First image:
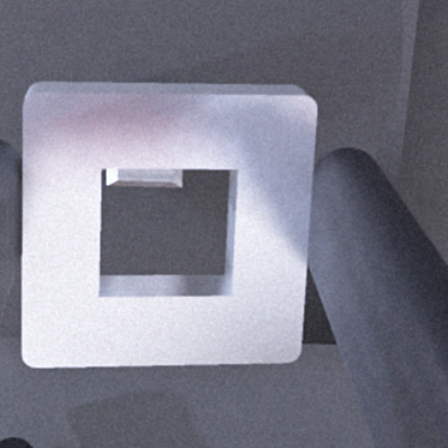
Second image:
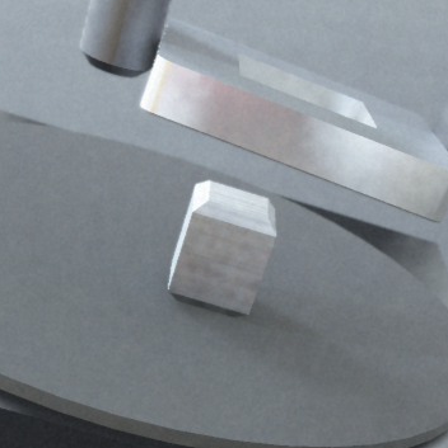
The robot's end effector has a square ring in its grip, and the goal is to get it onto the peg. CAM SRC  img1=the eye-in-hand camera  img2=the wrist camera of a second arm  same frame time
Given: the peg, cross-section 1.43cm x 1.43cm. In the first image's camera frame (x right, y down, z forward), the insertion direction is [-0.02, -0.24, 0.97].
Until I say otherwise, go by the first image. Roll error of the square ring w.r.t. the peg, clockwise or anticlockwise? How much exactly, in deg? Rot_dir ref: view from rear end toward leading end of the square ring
0°
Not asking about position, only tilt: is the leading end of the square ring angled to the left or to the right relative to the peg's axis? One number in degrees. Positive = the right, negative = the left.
-4
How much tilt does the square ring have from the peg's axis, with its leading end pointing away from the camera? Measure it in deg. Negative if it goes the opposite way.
+4
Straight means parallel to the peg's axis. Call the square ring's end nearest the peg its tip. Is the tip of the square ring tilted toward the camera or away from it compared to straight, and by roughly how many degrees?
Away from the camera, 4°
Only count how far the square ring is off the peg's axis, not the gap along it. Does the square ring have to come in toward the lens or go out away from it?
in
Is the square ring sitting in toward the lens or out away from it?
out
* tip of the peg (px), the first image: [145, 155]
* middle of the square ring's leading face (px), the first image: [164, 215]
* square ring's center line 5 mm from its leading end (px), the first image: [166, 227]
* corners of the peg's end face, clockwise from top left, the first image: [118, 128], [174, 129], [171, 181], [116, 180]
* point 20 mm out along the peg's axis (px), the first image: [143, 202]
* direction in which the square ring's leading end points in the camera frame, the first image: [-0.08, -0.17, 0.98]
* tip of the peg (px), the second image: [238, 199]
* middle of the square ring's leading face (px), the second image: [286, 135]
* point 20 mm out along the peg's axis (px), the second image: [277, 82]
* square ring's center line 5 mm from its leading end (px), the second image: [298, 105]
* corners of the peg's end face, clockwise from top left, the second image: [210, 180], [267, 198], [268, 218], [208, 200]
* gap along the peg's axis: 13.8 mm
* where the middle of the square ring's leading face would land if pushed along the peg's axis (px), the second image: [259, 215]
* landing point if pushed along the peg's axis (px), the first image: [163, 181]
